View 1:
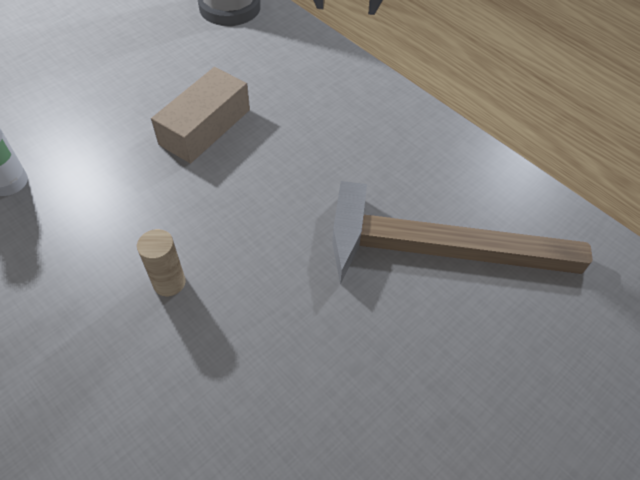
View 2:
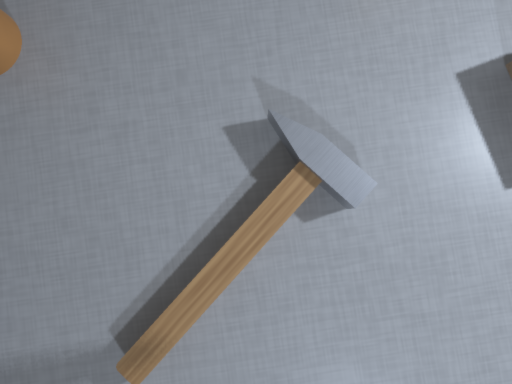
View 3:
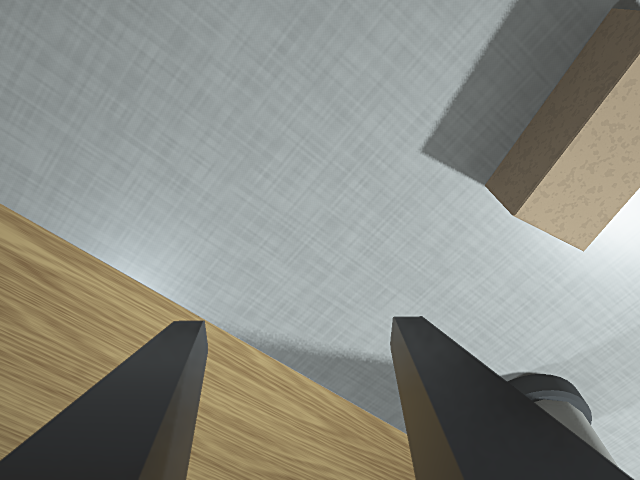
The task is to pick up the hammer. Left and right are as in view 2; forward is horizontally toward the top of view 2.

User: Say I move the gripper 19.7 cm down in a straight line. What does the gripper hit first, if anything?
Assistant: The table
